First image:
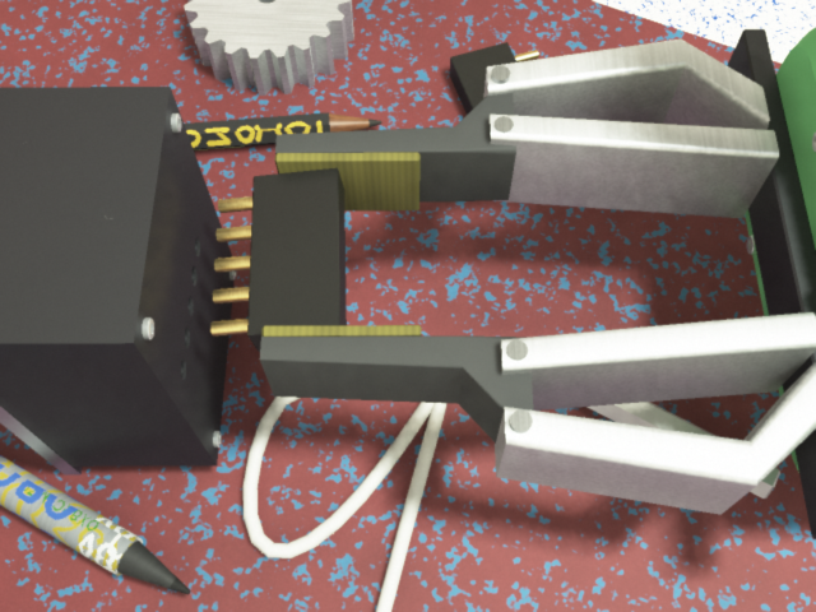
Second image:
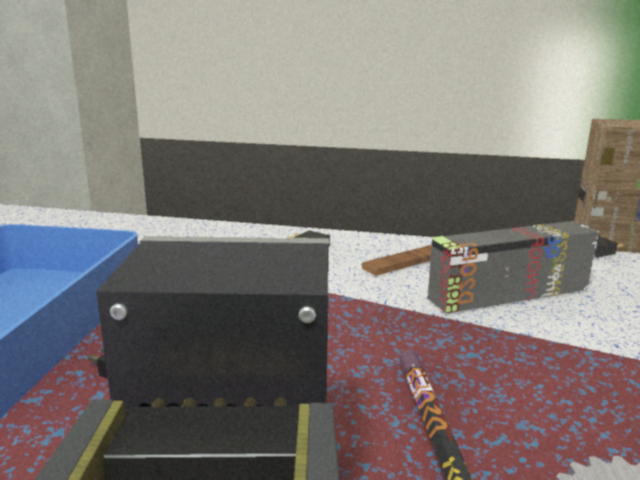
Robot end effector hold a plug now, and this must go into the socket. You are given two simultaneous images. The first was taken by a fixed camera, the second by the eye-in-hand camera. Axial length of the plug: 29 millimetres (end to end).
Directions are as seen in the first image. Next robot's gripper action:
Tilt the plug's tail end 4.8° down in the image and 4.1° away from the camera, pivoting on its leading end. Shift the plug 9.3 mm down in the image and 3.7 mm away from the camera. Then guide it straight in.
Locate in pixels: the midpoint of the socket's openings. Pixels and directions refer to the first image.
[190, 306]
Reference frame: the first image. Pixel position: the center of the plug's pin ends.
[216, 265]
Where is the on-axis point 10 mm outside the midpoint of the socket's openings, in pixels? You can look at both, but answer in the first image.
[233, 305]
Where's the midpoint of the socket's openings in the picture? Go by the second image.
[202, 410]
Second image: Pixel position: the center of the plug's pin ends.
[220, 403]
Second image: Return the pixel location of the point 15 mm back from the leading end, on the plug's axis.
[211, 435]
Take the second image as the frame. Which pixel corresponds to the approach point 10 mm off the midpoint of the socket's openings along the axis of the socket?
[194, 434]
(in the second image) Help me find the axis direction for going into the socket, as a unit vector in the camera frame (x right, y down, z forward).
[0.01, -0.33, 0.94]
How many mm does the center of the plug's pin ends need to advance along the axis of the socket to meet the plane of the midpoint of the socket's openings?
6.9 mm
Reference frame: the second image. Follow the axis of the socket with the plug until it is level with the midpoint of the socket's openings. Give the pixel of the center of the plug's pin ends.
[224, 387]
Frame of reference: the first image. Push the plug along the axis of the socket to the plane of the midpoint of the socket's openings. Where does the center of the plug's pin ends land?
[186, 265]
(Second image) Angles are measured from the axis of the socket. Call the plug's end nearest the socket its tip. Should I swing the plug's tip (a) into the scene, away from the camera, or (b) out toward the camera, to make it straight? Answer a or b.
b
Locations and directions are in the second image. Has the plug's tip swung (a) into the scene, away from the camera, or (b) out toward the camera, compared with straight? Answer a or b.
a
